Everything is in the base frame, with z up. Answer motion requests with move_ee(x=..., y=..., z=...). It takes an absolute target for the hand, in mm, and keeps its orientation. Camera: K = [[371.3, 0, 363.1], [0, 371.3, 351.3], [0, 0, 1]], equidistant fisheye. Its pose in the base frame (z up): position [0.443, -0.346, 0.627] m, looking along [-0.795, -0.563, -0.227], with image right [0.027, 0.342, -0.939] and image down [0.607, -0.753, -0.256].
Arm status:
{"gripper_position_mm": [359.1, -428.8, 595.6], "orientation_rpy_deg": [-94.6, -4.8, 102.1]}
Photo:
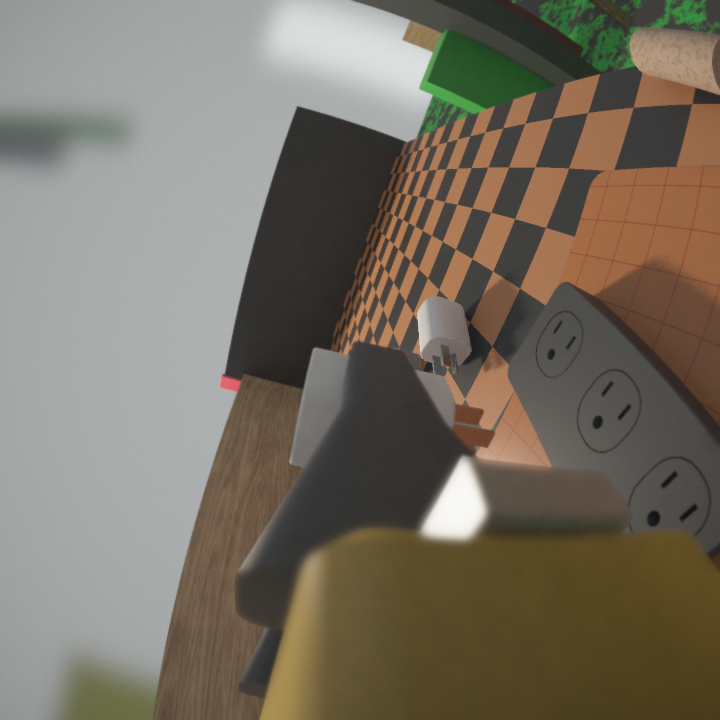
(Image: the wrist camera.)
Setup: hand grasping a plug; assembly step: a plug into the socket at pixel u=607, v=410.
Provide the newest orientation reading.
[-94.6, -4.8, 102.1]

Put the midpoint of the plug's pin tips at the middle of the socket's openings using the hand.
move_ee(x=362.4, y=-400.2, z=556.1)
